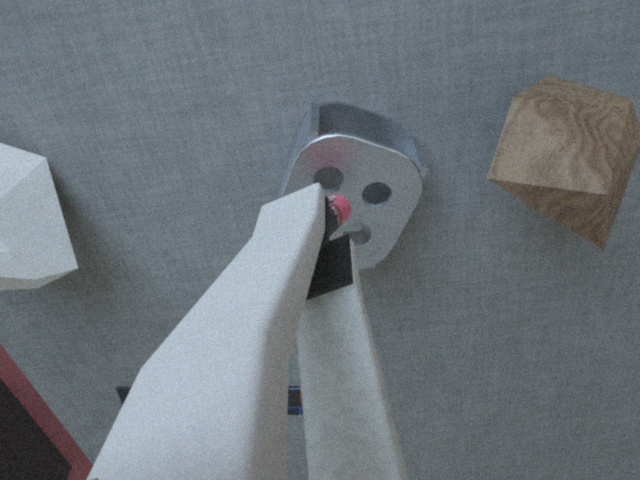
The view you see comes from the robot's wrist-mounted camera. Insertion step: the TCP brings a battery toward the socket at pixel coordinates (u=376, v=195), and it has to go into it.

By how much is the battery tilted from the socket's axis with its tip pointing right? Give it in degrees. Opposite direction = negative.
13
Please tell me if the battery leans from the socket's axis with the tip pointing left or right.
right
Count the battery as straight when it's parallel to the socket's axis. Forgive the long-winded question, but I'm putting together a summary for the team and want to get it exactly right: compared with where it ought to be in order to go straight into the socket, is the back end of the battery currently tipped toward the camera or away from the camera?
Toward
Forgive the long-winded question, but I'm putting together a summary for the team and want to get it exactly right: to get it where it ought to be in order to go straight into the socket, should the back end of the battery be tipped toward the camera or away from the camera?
Away
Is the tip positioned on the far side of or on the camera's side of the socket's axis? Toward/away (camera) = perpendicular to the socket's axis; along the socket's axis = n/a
camera's side
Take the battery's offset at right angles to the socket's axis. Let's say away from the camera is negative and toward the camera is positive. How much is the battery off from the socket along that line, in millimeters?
+4.1 mm
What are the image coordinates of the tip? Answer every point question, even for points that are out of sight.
(336, 208)
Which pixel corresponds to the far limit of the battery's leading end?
(337, 222)
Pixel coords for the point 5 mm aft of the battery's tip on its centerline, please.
(333, 211)
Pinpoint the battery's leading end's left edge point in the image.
(323, 209)
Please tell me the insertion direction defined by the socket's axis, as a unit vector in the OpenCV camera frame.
[0.00, -0.60, 0.80]
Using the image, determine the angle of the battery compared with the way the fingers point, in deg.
26
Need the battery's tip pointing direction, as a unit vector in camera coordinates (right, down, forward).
[0.27, -0.26, 0.93]
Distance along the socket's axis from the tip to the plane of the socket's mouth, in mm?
12.4 mm
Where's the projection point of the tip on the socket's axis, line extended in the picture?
(379, 213)
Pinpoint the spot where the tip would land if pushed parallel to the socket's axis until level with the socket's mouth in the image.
(335, 190)
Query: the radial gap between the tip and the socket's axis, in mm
15.5
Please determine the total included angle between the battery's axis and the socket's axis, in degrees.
26
